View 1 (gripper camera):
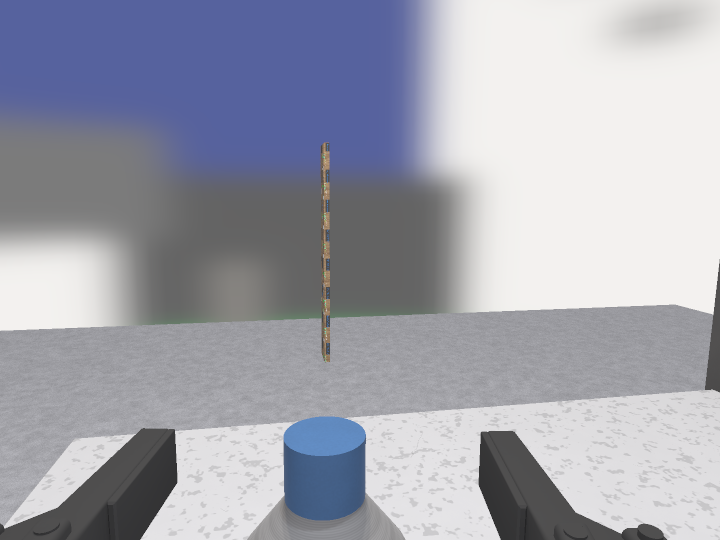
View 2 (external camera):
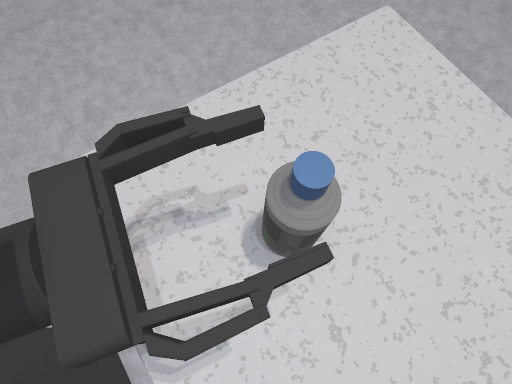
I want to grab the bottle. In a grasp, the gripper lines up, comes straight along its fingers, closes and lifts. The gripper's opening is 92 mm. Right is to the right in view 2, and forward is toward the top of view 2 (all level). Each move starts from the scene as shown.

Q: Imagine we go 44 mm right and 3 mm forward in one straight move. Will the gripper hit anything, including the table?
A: No

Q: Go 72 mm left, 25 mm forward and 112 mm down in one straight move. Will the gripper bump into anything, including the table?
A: No

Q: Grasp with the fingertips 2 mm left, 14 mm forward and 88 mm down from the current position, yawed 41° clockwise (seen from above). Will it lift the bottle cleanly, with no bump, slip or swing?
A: No

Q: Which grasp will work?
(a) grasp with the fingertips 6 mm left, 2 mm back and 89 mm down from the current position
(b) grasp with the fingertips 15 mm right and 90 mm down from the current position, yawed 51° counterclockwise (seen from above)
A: (b)

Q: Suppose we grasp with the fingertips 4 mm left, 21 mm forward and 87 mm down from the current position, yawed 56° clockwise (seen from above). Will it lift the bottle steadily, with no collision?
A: No.
